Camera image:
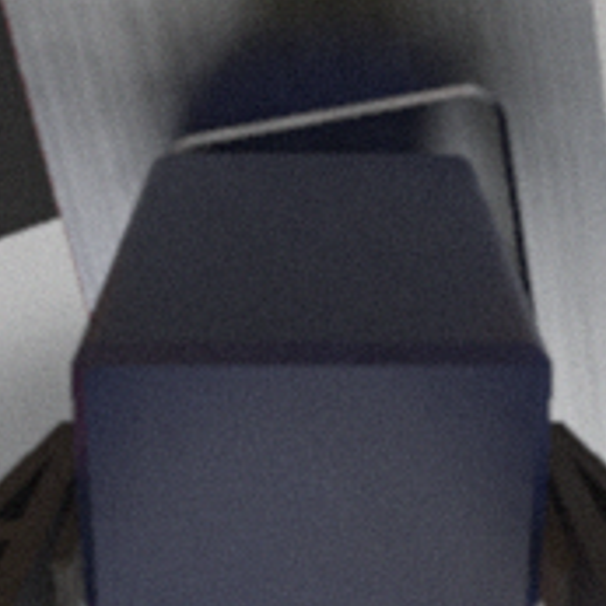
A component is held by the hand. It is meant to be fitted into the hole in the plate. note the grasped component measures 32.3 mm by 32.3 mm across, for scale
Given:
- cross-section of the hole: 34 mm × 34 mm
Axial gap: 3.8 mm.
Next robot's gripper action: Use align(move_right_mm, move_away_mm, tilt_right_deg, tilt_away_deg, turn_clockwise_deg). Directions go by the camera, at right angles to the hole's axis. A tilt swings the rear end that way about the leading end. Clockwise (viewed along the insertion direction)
align(4.7, -1.3, -1, 0, -11)
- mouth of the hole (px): [356, 274]
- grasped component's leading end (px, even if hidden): [311, 300]
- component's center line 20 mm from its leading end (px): [311, 390]
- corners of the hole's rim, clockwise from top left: [163, 151], [492, 90], [538, 389], [233, 440]
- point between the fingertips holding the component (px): [311, 448]
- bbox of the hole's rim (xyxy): [163, 90, 538, 440]
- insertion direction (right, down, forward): [0.01, -0.32, 0.95]
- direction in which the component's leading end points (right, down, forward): [0.00, -0.32, 0.95]
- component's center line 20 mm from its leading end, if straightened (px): [308, 390]
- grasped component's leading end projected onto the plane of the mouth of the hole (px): [312, 286]
